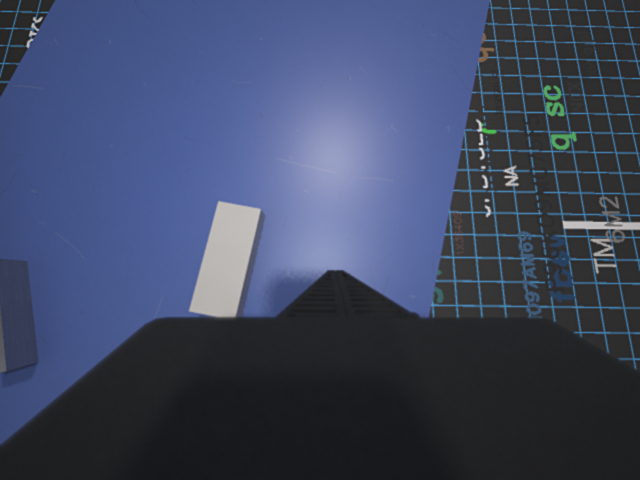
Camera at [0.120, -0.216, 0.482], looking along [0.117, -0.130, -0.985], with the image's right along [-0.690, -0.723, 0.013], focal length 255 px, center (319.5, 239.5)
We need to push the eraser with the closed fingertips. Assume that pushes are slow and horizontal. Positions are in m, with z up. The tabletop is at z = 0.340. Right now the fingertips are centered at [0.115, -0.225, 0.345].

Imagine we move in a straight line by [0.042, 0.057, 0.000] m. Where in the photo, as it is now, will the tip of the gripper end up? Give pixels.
[201, 296]

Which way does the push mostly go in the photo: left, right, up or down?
left

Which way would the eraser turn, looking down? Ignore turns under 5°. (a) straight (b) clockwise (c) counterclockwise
b
